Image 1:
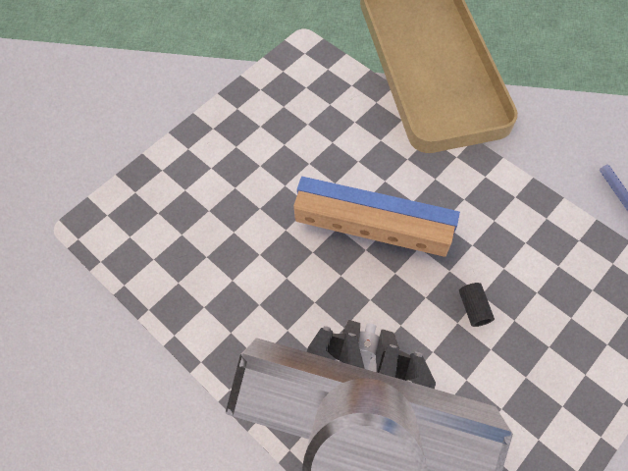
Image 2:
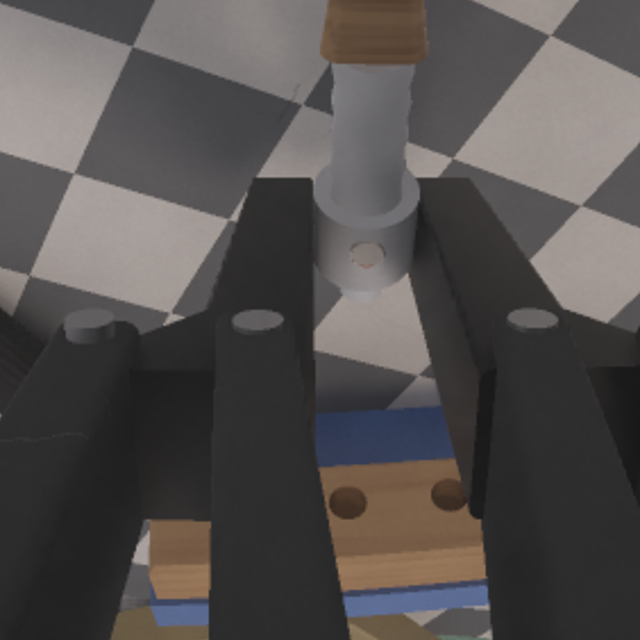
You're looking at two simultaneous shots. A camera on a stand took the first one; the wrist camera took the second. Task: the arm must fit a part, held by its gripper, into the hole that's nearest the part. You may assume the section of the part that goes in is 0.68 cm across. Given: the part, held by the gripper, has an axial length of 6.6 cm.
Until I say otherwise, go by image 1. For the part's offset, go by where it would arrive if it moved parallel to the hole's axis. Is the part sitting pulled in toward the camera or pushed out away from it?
Pushed out away from the camera, 2 mm.
